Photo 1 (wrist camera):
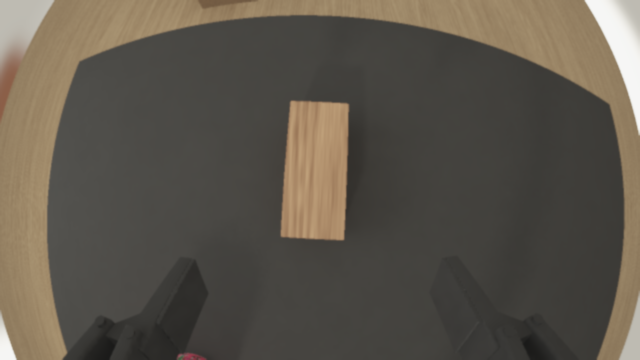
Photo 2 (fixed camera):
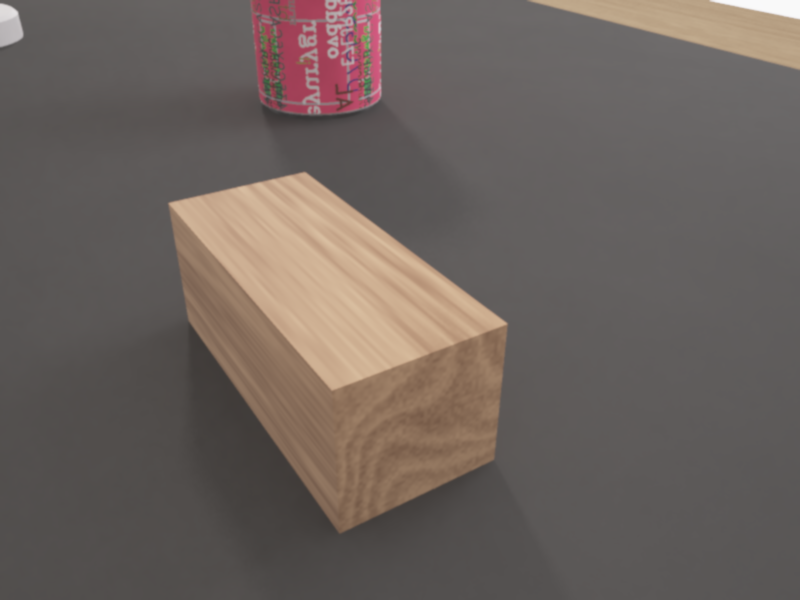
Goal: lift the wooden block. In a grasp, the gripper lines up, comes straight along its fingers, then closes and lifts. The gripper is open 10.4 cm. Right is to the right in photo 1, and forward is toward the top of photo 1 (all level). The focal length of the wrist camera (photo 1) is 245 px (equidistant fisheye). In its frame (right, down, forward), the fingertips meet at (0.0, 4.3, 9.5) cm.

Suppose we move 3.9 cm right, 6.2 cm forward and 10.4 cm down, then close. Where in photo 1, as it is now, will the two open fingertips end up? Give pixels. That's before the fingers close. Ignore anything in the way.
(303, 173) and (420, 173)

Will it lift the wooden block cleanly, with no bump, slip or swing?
No.

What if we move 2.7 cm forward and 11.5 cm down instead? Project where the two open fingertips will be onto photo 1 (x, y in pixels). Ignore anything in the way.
(260, 214) and (377, 214)

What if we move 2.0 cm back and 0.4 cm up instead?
(202, 320) and (435, 319)

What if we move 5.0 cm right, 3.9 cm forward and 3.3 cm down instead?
(315, 195) and (478, 192)

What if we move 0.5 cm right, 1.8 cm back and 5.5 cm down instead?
(247, 283) and (403, 281)
